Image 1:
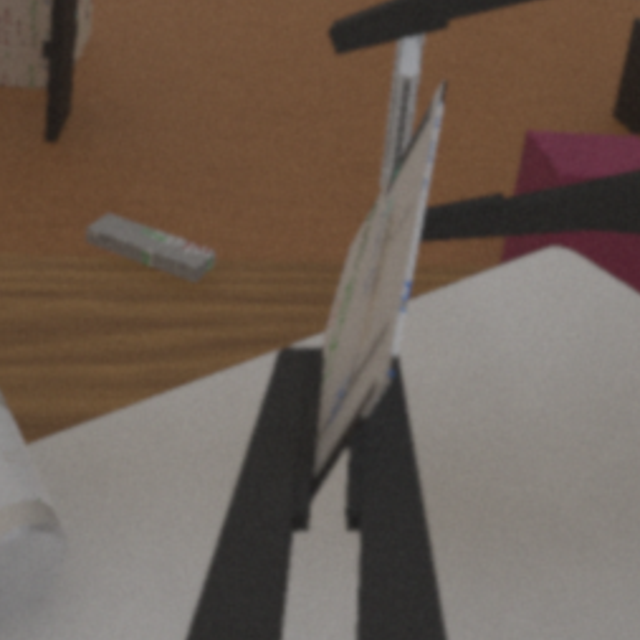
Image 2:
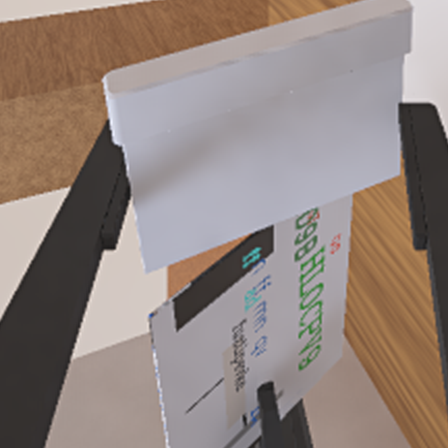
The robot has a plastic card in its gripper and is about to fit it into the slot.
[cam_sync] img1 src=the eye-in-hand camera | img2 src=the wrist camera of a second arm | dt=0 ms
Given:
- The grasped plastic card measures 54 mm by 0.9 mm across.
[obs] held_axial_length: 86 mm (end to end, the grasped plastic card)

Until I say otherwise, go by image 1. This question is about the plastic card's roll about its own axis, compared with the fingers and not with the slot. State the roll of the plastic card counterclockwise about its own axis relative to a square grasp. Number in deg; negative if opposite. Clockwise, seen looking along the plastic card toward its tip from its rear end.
-26

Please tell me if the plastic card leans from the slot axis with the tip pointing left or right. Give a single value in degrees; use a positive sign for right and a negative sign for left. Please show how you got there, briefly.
Tip at (396, 168)
50 mm back along its center line: (359, 316)
If it were straight, that would be at (380, 322)
The difference has a component of 21.6 px left
At about 5.36 px/mm, that's 21.6 / 5.36 = 4.0 mm
Its rear end leans asin(4.0 / 50) = 5° that way, so its tip points right
Answer: 5

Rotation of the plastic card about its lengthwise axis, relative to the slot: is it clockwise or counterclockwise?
Clockwise

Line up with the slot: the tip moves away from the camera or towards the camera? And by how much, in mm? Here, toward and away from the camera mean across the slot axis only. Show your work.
Image 1: tip at (396, 168), slot at (394, 176)
Image 2: tip at (263, 226), slot at (278, 214)
Let g be the gap along the axis, d the offset away from image 1's camera, and s the offset to the right in image 1
s ≈ 0.2 mm
In image 1 it looks -2.1 mm out along the axis: 0.57 g + 0.82 d = -2.1
In image 2 it looks 1.9 mm out along the axis: 0.62 g - 0.21 d + 0.75 s = 1.9
Solving: g = 1.6 mm, d = -3.7 mm
Answer: 3.7 mm away
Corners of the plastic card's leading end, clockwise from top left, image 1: (441, 84), (444, 85), (356, 244), (352, 242)
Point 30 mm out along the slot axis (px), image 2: (283, 306)
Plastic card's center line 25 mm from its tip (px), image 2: (264, 295)
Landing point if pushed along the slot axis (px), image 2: (262, 221)
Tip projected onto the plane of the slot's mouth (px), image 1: (397, 164)

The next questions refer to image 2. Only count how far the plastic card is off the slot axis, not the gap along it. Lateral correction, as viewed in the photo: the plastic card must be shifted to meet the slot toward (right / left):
Right

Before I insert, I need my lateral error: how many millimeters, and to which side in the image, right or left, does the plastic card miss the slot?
3.5 mm, left

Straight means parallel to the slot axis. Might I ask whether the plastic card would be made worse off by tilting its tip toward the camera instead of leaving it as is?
Yes

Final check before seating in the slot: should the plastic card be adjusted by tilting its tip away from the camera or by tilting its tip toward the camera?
It should be adjusted by tilting its tip 4° away from the camera.
